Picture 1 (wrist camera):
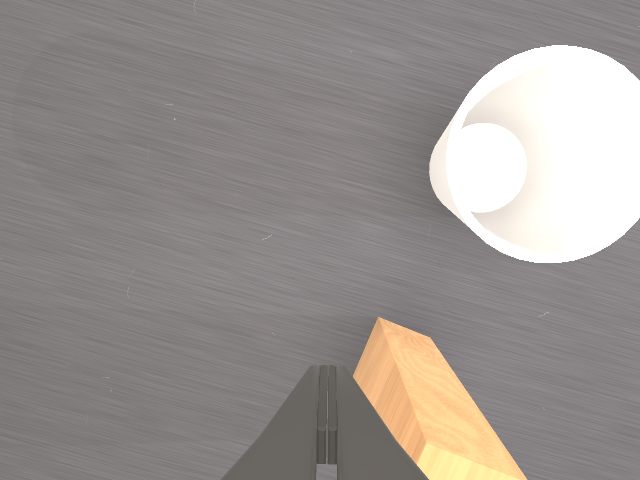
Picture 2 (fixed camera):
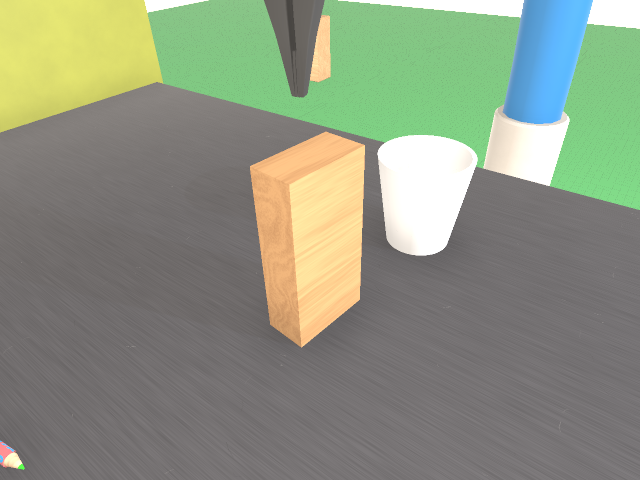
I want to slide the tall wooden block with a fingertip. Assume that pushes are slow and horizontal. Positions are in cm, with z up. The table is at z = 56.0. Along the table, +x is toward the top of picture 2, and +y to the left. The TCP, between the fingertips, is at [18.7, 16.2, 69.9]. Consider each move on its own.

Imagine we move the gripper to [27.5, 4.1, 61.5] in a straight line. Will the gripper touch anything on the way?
Yes

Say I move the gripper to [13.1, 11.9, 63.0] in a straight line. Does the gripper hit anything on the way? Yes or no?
Yes

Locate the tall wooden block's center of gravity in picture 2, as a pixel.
[313, 243]

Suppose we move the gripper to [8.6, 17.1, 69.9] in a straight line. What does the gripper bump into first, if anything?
Nothing
